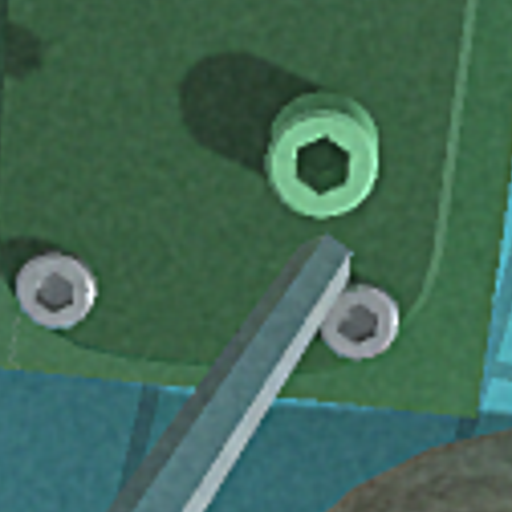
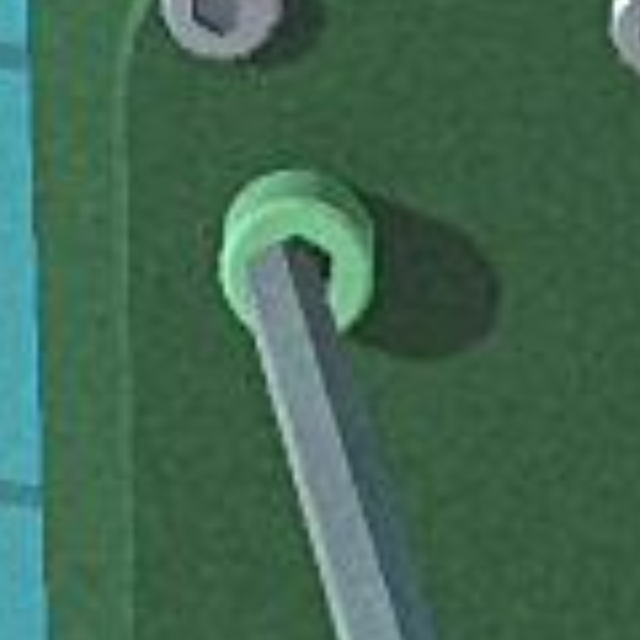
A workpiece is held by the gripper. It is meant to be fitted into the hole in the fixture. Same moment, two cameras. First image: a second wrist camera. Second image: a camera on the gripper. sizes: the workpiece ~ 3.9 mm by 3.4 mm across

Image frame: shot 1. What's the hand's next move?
Tilt the workpiece's back end 8 degrees right and 5 degrees away from the camera, pivoting on its tip. Move the workpiece 1 mm left and 3 mm toward the camera. Then push it straight in.
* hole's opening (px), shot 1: [321, 165]
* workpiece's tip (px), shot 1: [324, 261]
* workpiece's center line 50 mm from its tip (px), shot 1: [166, 497]
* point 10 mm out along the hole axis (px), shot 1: [317, 212]
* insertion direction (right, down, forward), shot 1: [0.10, -0.44, 0.89]
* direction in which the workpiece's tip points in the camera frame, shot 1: [0.23, -0.34, 0.91]
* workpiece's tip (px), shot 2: [279, 276]
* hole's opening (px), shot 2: [298, 275]
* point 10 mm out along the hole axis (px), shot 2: [296, 348]
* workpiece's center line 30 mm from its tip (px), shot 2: [374, 595]
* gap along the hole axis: 10 mm
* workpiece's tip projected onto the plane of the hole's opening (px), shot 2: [282, 207]
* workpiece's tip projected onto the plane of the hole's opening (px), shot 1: [327, 214]
